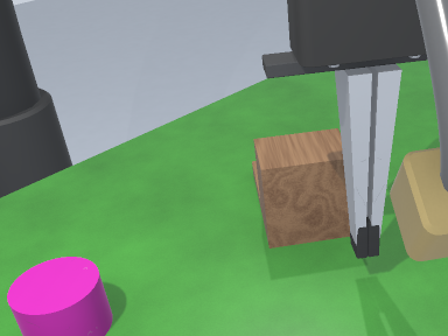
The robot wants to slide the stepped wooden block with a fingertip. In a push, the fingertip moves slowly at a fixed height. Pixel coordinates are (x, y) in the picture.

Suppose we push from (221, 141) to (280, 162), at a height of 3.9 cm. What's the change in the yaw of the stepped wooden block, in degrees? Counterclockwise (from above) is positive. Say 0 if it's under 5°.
11
